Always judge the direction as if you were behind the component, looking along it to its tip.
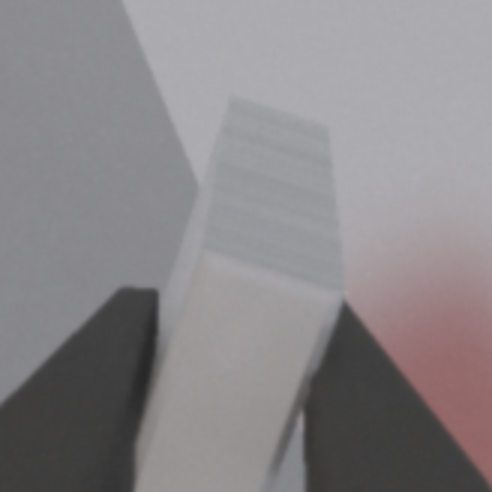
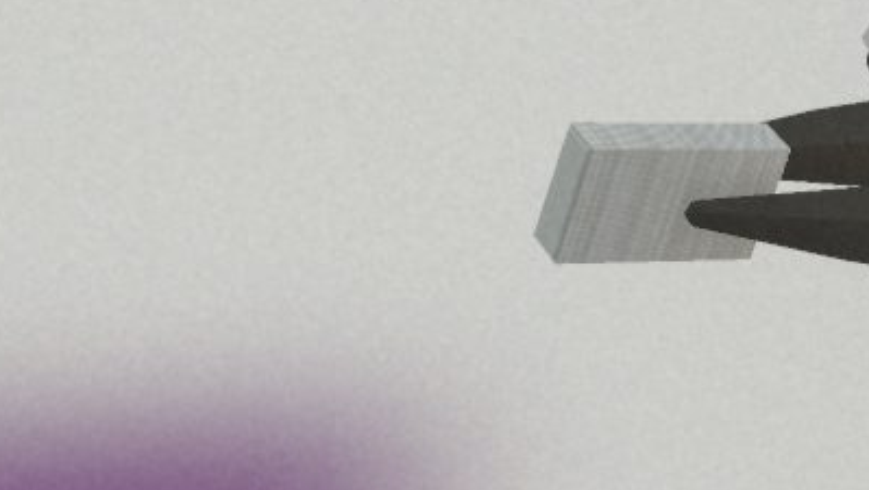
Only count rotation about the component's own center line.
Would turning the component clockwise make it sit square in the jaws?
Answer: no
